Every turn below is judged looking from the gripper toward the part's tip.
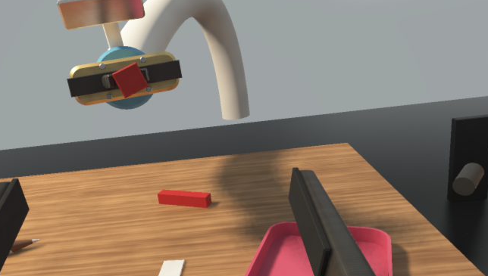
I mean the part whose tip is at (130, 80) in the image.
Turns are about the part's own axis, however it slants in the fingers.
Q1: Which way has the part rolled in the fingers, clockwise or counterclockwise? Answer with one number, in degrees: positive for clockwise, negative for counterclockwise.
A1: 17
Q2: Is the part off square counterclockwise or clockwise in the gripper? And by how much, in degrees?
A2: 17 deg clockwise
